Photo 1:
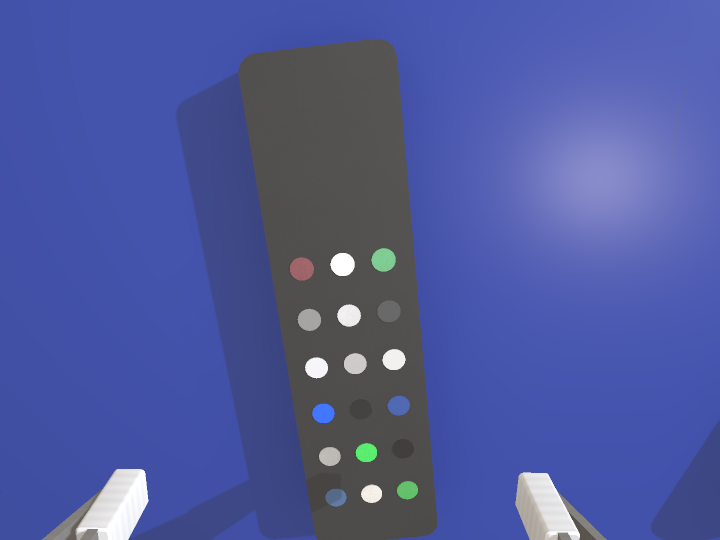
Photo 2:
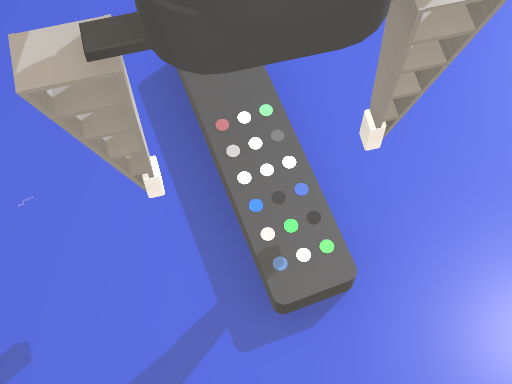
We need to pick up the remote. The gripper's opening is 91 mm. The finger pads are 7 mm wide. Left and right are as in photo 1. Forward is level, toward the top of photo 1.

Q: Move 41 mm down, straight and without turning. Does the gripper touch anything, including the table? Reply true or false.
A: false
